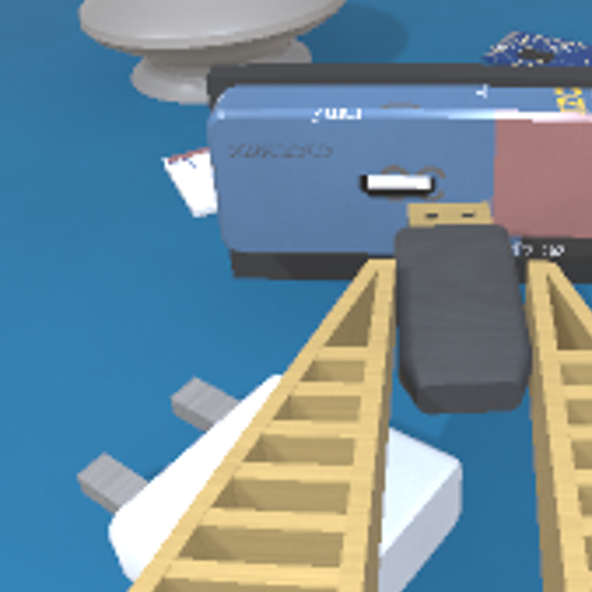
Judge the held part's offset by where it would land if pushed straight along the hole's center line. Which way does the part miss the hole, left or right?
right

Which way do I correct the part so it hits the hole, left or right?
left

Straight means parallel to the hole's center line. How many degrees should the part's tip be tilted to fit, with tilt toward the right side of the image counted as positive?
4°

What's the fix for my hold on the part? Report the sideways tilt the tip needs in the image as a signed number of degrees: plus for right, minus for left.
4°

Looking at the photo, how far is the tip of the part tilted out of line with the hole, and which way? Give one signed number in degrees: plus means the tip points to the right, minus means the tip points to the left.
-4°
